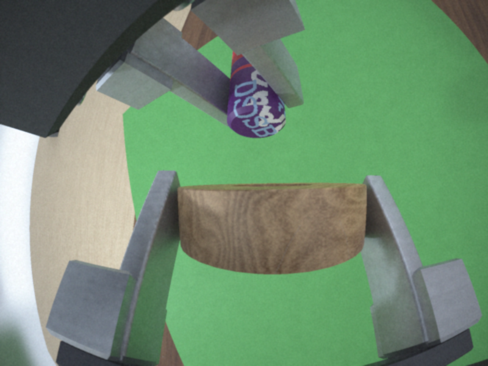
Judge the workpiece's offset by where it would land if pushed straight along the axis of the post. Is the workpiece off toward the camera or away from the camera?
away from the camera

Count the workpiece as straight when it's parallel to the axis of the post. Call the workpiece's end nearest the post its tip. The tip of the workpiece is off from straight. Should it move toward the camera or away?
away

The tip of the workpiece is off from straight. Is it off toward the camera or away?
toward

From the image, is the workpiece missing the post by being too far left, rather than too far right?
No
